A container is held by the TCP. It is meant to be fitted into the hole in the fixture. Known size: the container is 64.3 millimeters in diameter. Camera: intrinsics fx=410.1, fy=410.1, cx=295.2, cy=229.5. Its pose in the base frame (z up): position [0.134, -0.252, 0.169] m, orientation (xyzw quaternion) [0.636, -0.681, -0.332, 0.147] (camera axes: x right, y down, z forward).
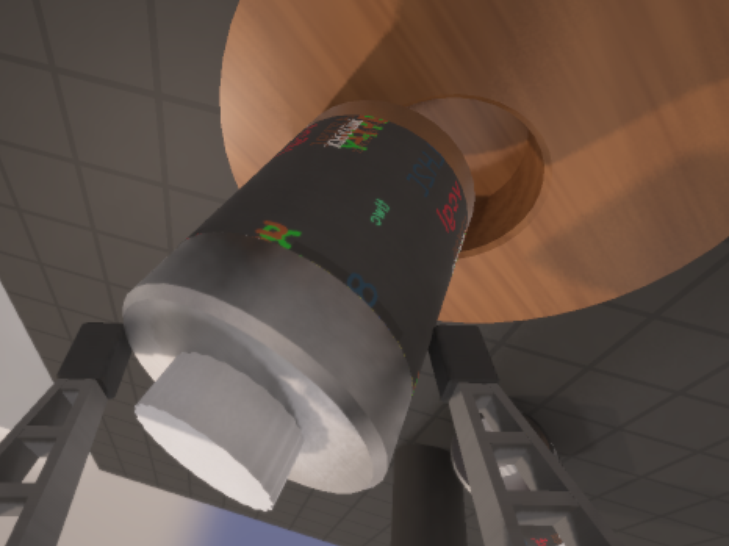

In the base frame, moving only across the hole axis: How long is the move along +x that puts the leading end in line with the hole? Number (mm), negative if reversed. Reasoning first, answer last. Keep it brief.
Move right ≈ 21.8 mm, along [0.00, -1.00, 0.00]
Move farther from the camera ≈ 10.5 mm, along [-1.00, 0.00, 0.00]
x: 21.8 × 0.0 + 10.5 × -1.0 = -10.5 mm
So: -10.5
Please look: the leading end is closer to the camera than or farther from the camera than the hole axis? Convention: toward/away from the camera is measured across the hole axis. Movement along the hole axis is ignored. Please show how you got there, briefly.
Leading end at (377, 187), hole at (439, 189)
Gap along the axis ≈ 14.1 mm
Pushed straight in, it lands at (380, 166)
Its miss has a component of 23.6 px closer to the camera
Scale that way ≈ 2.25 px/mm
Offset = 23.6 / 2.25 = 10.5 mm
So: closer
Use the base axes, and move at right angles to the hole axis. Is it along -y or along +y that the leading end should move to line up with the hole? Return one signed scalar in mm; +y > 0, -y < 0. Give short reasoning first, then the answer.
Move right ≈ 21.8 mm, along [0.00, -1.00, 0.00]
Move farther from the camera ≈ 10.5 mm, along [-1.00, 0.00, 0.00]
y: 21.8 × -1.0 + 10.5 × 0.0 = -21.8 mm
So: -21.8
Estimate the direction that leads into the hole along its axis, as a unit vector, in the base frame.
[0.00, 0.00, -1.00]
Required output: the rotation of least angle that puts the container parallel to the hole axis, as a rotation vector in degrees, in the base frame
[15, -2, 0]
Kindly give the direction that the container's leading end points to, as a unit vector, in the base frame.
[-0.03, -0.26, -0.96]
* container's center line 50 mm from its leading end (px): (314, 283)
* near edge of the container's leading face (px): (375, 104)
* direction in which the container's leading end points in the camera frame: [0.47, -0.59, 0.66]
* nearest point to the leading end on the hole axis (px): (440, 212)
